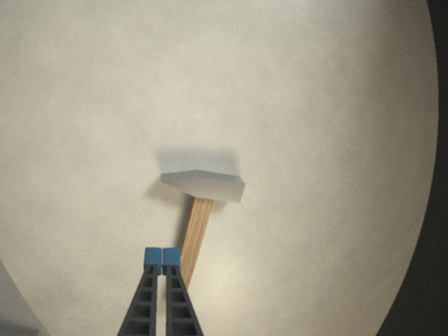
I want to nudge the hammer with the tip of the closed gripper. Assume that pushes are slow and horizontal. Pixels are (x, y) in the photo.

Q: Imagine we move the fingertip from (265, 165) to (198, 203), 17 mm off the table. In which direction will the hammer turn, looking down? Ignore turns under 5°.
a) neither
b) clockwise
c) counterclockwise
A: b
